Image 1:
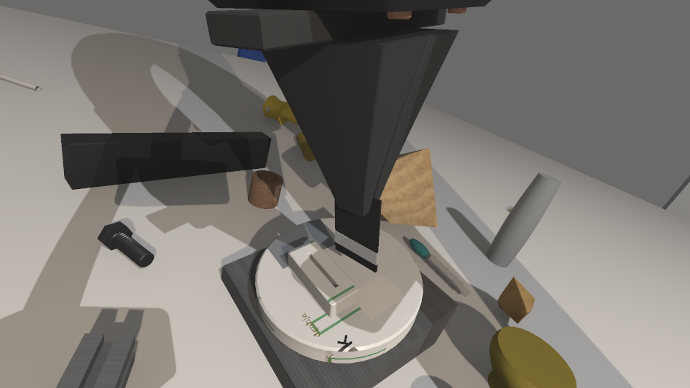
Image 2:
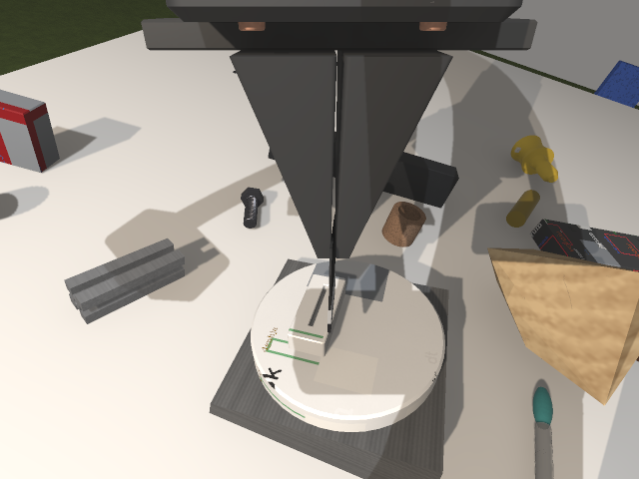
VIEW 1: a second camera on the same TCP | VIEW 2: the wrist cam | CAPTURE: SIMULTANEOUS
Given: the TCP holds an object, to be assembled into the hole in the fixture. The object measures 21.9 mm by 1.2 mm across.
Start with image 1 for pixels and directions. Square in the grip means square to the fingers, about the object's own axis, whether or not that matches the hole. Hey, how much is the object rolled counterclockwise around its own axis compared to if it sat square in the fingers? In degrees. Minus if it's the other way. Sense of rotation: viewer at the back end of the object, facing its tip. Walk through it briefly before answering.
Across its tip, its midline runs from [336, 248] to [376, 272]
Square in the fingers, that would run from [334, 249] to [377, 270]
So it's rolled about 6° clockwise
Answer: -6
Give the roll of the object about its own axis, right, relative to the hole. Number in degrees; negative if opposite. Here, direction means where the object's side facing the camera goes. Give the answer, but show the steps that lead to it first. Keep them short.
Across its tip, its midline runs from [336, 248] to [376, 272]
Matched to the hole, that would run from [339, 246] to [372, 274]
So it's rolled about 11° right
Answer: 11
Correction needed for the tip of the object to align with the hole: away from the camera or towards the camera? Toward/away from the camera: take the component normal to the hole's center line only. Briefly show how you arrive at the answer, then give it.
Image 1: tip at [355, 259], hole at [322, 269]
Image 2: tip at [331, 310], hole at [318, 304]
Let g be the gap along the axis, d the offset away from image 1's camera, and s the offset to the right in image 1
s ≈ 13.8 mm
In image 1 it looks 4.7 mm out along the axis: 0.66 g + 0.75 d - 0.05 s = 4.7
In image 2 it looks 4.6 mm across the axis (right is positive): 0.86 d + 0.52 s = 4.6
Solving: g = 11.6 mm, d = -3.0 mm
Answer: Away
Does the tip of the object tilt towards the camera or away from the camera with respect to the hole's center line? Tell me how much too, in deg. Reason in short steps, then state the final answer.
Tip at [355, 259]
20 mm back along its center line: [356, 220]
If it were straight, that would be at [361, 223]
The difference has a component of 2.4 px away from the camera
At about 1.68 px/mm, that's 2.4 / 1.68 = 1.4 mm
Its back end leans asin(1.4 / 20) = 4° that way, so its tip points towards the camera
Answer: 4 degrees towards
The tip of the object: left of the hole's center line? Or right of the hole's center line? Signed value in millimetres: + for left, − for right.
-13.8
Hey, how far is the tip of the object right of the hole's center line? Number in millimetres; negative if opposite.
13.8
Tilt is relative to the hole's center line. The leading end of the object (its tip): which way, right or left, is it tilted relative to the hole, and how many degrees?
Right, 6°
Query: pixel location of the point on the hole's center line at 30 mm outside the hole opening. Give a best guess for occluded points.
[326, 217]
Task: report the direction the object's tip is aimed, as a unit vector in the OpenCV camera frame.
[0.00, 0.85, 0.53]
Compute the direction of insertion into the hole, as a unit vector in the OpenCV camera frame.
[-0.10, 0.80, 0.59]
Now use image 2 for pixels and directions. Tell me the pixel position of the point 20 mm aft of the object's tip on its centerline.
[332, 265]
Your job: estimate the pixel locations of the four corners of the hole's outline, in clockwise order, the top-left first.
[324, 284], [328, 285], [312, 326], [308, 324]
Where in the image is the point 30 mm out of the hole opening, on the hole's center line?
[318, 248]
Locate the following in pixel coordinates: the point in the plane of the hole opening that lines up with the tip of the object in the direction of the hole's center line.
[331, 330]
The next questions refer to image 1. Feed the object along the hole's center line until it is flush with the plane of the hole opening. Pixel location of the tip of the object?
[352, 277]
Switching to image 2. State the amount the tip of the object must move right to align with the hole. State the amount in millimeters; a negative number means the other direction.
-4.9
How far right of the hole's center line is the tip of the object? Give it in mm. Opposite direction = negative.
4.9
